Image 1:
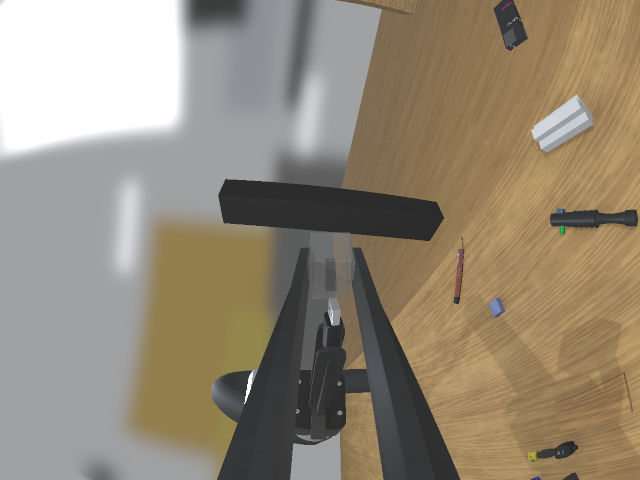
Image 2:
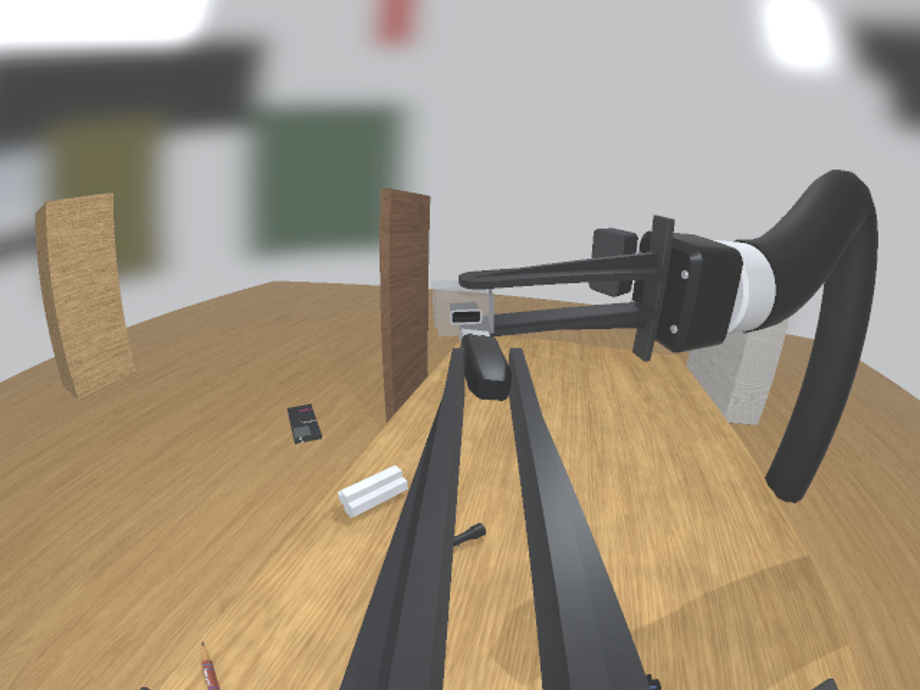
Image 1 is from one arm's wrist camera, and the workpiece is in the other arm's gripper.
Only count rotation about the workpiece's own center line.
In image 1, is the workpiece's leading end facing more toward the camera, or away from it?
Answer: toward

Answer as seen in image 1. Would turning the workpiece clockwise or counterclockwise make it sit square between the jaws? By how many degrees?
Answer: clockwise, 11 degrees
